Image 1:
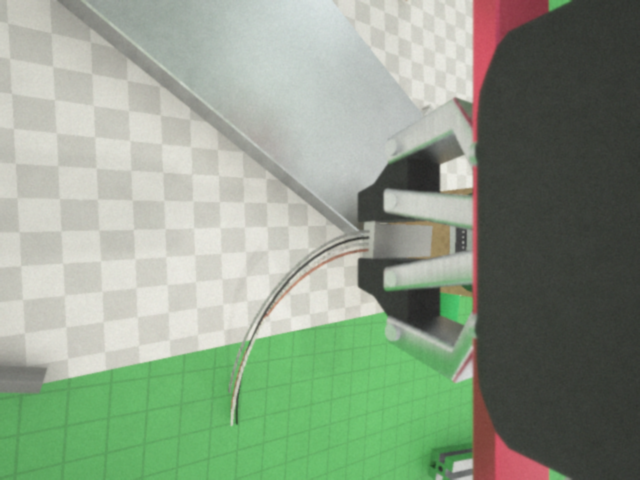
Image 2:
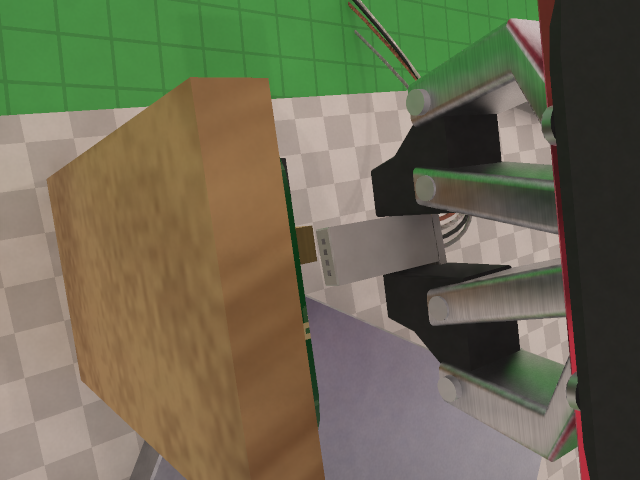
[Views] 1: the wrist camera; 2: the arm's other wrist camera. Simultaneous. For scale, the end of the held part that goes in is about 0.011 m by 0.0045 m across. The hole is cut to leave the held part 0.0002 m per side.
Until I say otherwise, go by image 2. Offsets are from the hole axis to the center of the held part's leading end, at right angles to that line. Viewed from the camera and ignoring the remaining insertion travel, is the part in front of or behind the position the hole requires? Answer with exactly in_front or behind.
behind
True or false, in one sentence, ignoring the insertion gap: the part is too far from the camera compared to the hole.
True, it is too far from the camera.
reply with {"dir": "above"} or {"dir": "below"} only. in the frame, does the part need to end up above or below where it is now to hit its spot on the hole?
{"dir": "below"}
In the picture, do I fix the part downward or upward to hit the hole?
Fix it downward in the picture.
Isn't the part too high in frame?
Yes
